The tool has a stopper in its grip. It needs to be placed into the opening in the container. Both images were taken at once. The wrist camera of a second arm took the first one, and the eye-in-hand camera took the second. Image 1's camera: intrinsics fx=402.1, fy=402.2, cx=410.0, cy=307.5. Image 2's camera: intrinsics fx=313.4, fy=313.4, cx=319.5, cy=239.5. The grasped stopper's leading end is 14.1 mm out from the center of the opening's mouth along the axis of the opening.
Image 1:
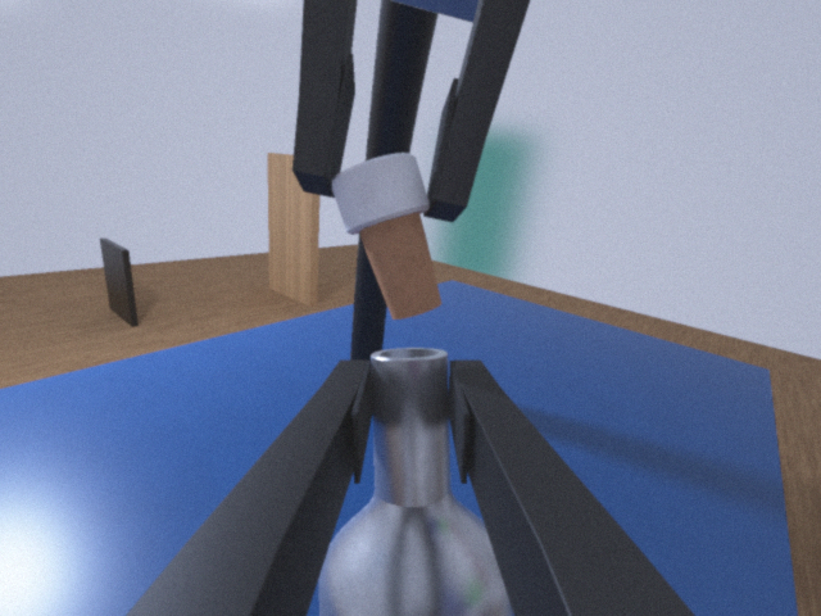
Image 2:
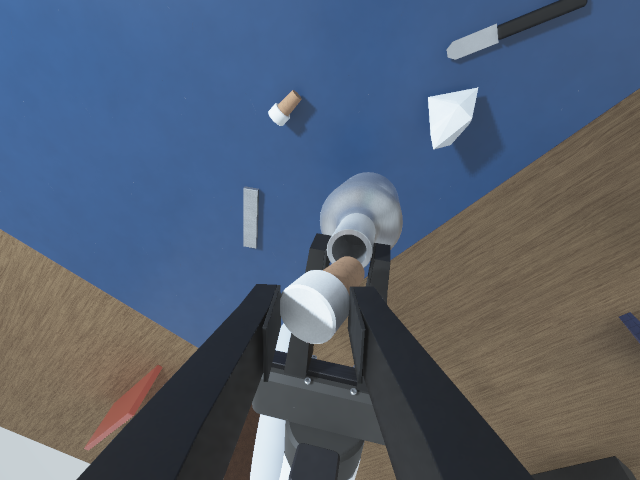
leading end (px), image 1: (417, 310)
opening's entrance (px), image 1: (409, 353)
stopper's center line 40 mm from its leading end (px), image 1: (377, 184)
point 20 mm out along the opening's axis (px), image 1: (407, 292)
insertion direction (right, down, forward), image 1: [0.03, 1.00, 0.04]
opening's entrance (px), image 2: (349, 251)
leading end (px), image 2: (349, 271)
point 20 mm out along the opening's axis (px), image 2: (344, 263)
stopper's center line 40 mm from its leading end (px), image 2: (310, 310)
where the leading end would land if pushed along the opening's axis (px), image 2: (352, 261)
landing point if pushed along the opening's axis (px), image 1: (418, 355)
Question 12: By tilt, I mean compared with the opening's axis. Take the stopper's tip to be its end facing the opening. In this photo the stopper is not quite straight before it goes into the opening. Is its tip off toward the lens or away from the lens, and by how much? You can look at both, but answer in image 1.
Away from the lens, 6°
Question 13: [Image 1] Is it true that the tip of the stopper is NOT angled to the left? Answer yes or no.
yes
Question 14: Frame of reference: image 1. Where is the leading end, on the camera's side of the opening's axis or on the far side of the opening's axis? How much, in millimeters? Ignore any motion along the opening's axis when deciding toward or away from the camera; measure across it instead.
camera's side, 5.7 mm
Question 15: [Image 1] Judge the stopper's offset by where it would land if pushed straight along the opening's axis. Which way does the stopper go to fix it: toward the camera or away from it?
Away from the camera, 5.7 mm.
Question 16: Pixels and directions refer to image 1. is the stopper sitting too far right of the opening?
yes
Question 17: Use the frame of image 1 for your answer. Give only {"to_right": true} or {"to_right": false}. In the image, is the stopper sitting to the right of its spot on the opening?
{"to_right": true}
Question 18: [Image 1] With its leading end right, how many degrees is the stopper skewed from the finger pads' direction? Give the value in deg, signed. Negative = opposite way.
28
